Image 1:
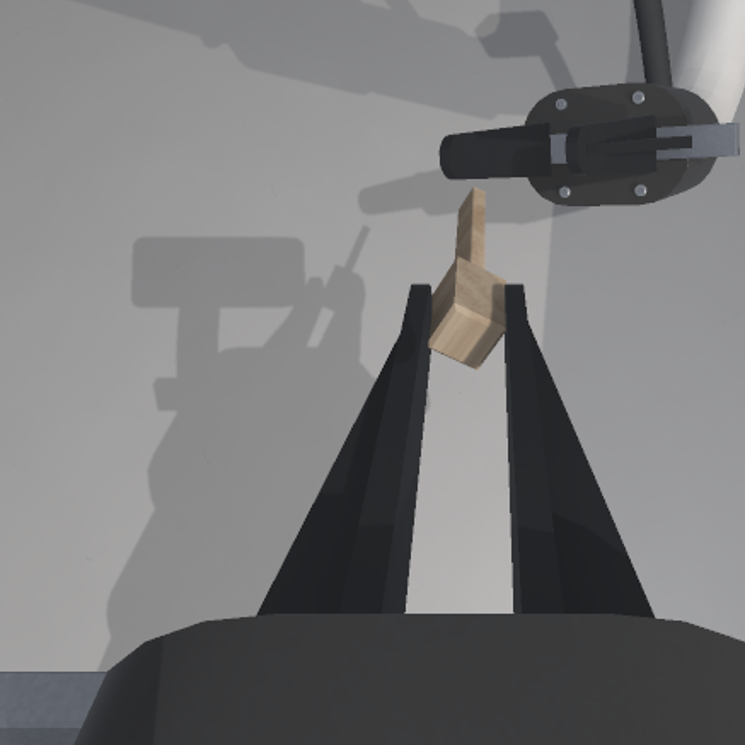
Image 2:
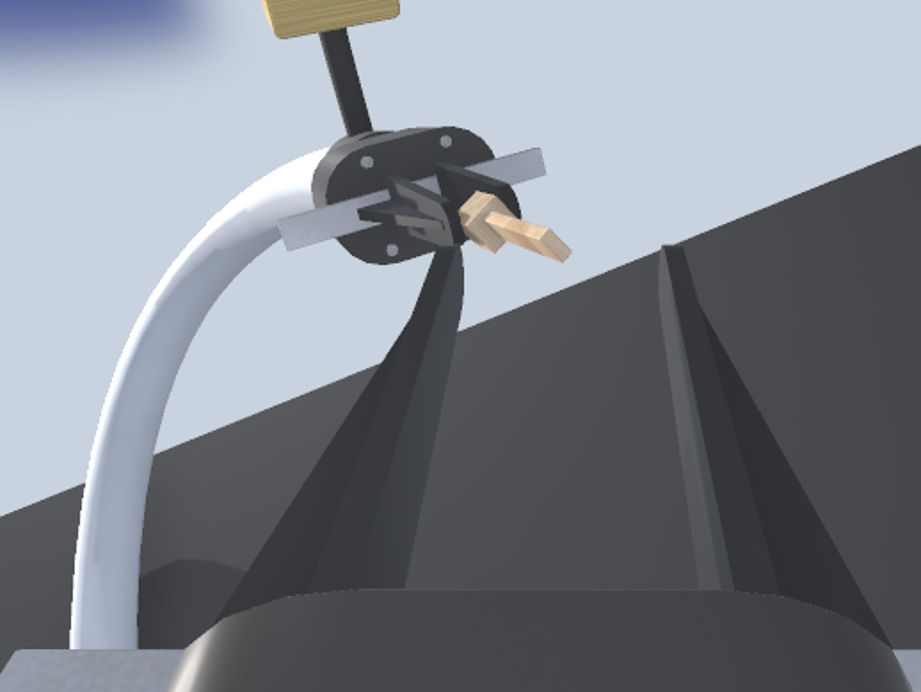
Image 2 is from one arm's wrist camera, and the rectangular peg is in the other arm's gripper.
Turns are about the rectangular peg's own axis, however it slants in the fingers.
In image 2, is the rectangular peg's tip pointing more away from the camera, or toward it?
Toward

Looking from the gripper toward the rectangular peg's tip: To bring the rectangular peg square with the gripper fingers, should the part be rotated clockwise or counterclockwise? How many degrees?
30° counterclockwise

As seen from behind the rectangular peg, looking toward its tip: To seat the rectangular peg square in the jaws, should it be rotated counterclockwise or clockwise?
Counterclockwise
